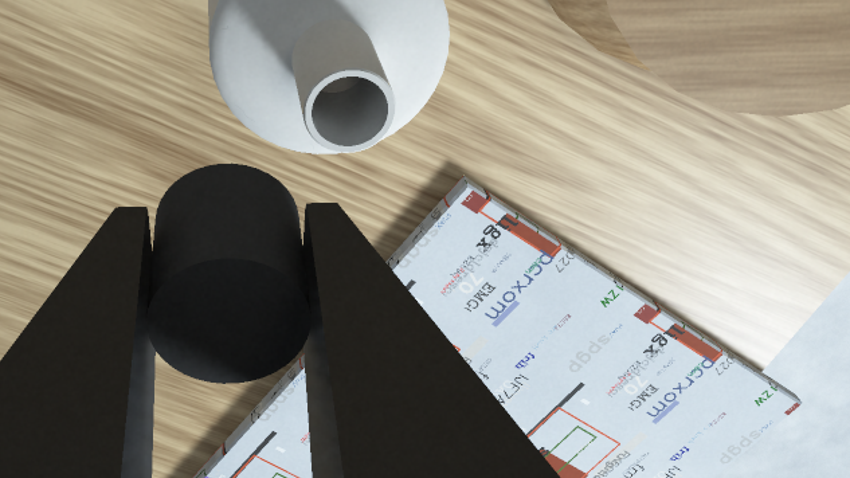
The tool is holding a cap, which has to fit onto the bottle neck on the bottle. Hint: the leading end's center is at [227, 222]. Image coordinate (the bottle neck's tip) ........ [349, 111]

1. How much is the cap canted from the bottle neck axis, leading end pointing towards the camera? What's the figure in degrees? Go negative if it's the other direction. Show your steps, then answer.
If it were straight, the cap would be seen about 31° from end-on
It's seen about 36° from end-on
Its tail end leans 36 - 31 = 5° farther from the camera, so its leading end points closer to the camera
Final answer: +5

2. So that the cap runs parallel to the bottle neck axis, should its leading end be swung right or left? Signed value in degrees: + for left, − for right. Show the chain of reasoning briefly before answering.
Leading end at [227, 222]
10 mm back along its center line: [228, 272]
If it were straight, that would be at [229, 266]
The difference has a component of 2.3 px left
At about 8.44 px/mm, that's 2.3 / 8.44 = 0.3 mm
Its tail end leans asin(0.3 / 10) = 2° that way, so its leading end points right
Final answer: +2

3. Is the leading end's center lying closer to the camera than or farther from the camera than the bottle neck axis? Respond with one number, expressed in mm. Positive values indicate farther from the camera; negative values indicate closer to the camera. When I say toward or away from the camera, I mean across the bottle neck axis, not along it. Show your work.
Leading end at [227, 222], bottle neck at [349, 111]
Gap along the axis ≈ 12.3 mm
Pushed straight on, it lands at [225, 176]
Its miss has a component of 43.3 px farther from the camera
Scale that way ≈ 6.56 px/mm
Offset = 43.3 / 6.56 = 6.6 mm
Final answer: +6.6
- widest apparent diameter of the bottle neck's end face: 94 px
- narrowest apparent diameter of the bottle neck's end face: 84 px
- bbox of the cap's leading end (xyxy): [155, 162, 298, 278]
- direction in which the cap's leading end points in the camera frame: [-0.03, -0.52, 0.85]
